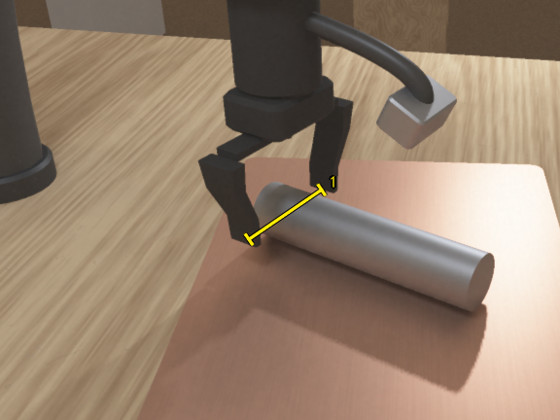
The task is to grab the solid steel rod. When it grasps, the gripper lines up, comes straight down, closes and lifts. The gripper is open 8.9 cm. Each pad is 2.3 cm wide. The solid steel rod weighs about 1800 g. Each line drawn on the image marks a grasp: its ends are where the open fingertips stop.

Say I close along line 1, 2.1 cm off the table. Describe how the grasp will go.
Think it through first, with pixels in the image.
Open fingertips: [248, 239] and [321, 189]
Way in: clear.
The fingers overlap it by 2.0 cm from their tips.
Width at the pads: 4.1 cm
Once gripped, the pads press on it about 5° from head-on.
Weight: about 1800 g
Center of mass: [368, 242], 7.3 cm horizontally from the middle of where it's gripped
That's more twist than the pads can resist.
Answer: It swings in the fingers, since they grip too far from its center of mass.
